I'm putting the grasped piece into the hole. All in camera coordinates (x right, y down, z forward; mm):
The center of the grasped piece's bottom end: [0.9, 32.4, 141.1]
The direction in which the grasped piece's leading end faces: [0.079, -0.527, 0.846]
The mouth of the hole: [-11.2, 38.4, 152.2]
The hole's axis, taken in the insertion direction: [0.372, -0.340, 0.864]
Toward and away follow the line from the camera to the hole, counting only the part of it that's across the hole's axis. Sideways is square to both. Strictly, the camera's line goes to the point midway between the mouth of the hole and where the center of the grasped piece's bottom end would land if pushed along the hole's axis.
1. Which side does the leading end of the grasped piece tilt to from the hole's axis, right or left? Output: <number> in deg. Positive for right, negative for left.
-20
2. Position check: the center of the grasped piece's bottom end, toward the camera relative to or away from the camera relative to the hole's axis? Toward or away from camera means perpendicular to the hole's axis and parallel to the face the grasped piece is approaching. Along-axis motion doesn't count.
toward
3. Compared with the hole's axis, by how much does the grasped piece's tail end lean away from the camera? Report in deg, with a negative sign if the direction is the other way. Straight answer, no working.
1
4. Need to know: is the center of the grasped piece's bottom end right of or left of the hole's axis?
right
